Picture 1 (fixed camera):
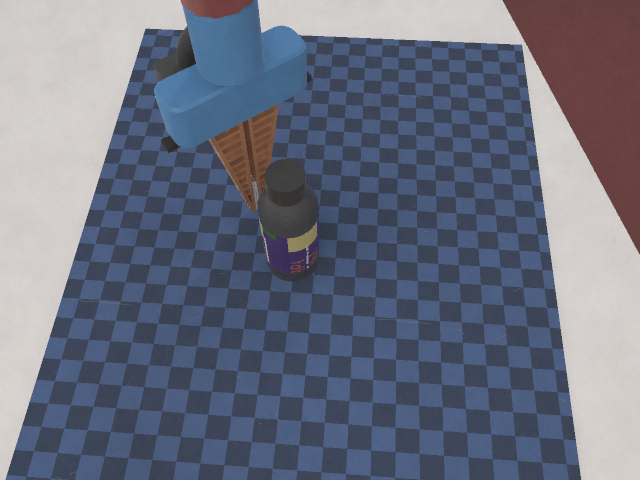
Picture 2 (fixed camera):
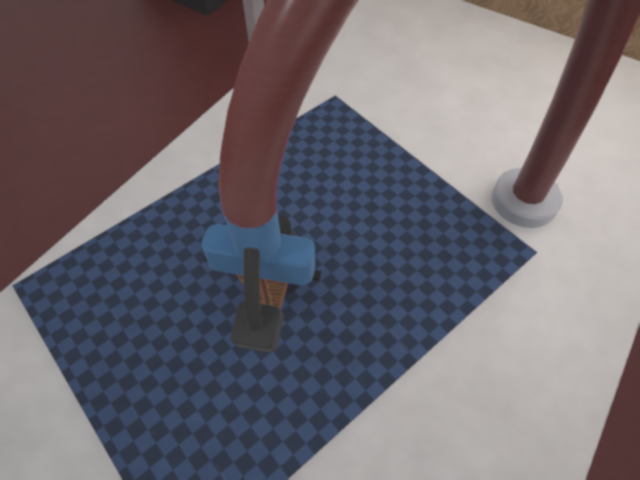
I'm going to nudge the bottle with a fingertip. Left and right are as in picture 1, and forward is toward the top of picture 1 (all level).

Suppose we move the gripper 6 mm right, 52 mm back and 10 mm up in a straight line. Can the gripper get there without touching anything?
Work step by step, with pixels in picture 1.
Path of the gripper's tip: (255, 204) to (258, 251)
Height above the table: 8 mm to 18 mm
After 35 mm, a finger hits the bottle at (269, 185).
Answer: No
